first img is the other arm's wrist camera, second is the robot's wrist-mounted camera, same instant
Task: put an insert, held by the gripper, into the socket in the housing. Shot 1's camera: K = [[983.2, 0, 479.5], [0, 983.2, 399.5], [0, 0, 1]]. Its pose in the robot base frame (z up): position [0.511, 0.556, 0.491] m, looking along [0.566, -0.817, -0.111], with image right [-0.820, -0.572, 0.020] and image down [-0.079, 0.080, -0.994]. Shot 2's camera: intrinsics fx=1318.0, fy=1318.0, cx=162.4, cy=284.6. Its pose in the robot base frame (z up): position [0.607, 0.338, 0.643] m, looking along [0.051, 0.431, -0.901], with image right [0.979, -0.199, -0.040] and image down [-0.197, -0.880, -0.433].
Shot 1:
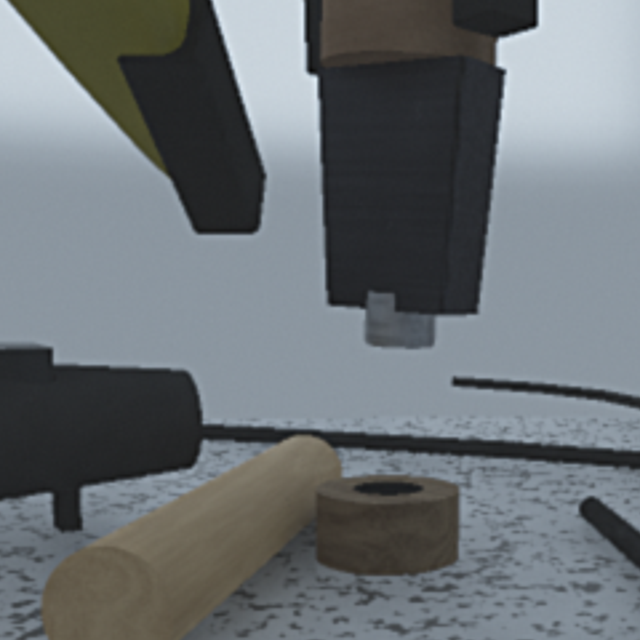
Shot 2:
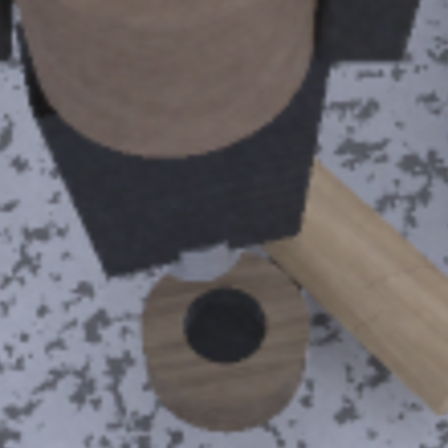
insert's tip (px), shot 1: (399, 345)
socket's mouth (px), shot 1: (388, 488)
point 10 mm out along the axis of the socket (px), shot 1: (389, 434)
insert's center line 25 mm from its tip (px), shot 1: (404, 202)
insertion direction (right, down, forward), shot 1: [-0.02, 0.99, 0.11]
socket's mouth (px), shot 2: (225, 325)
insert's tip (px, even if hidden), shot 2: (198, 243)
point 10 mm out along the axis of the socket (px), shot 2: (225, 298)
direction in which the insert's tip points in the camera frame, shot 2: [0.08, 0.43, 0.90]
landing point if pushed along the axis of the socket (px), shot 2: (200, 321)
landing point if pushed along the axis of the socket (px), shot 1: (398, 491)
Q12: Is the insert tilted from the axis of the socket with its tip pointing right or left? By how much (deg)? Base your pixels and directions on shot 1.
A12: 1° left
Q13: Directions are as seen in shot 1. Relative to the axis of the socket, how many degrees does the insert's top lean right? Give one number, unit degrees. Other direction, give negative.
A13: +1
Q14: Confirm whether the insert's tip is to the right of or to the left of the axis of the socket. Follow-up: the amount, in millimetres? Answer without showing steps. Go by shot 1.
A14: 1.7 mm right
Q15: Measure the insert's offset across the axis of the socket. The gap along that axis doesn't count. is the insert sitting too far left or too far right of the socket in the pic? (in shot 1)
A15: too far right
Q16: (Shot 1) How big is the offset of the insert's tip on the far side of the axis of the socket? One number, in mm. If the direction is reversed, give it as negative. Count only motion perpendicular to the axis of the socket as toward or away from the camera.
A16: -3.4
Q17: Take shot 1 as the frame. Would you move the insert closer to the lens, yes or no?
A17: No
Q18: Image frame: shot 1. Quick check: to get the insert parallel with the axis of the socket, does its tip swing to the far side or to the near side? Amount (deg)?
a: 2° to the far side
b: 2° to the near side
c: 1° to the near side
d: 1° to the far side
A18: b
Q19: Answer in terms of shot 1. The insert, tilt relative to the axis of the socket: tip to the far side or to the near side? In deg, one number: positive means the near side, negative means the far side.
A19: -2
